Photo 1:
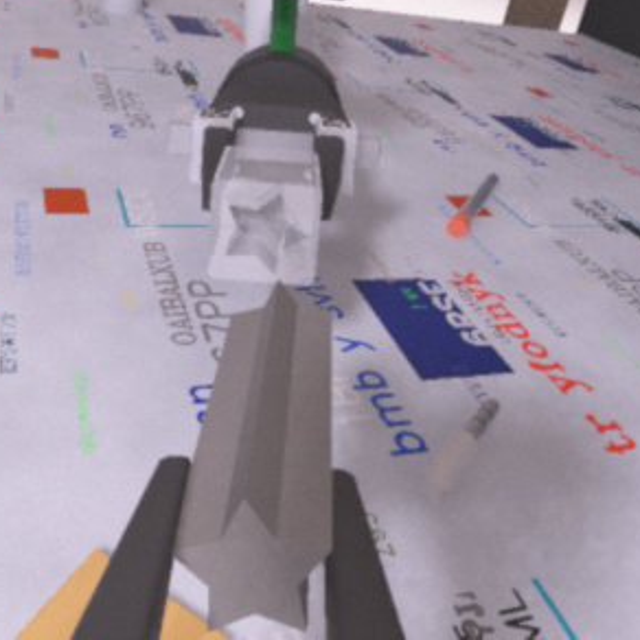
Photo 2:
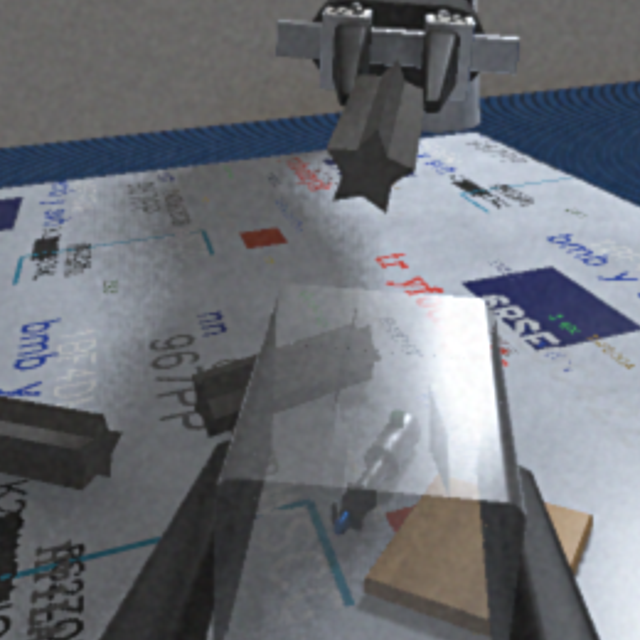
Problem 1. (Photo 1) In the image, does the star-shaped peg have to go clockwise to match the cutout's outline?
Yes.
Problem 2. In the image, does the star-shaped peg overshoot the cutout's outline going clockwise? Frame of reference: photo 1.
No.
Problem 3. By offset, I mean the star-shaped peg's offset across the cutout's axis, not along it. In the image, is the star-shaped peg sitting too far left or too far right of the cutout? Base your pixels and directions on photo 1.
Right
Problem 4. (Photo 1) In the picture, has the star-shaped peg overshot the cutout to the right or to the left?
It has overshot to the right.
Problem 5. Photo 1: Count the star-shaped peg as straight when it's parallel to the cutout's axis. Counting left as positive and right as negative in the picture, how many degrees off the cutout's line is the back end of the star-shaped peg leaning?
2°
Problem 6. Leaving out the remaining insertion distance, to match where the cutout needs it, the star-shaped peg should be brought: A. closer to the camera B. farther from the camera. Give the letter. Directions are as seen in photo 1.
B
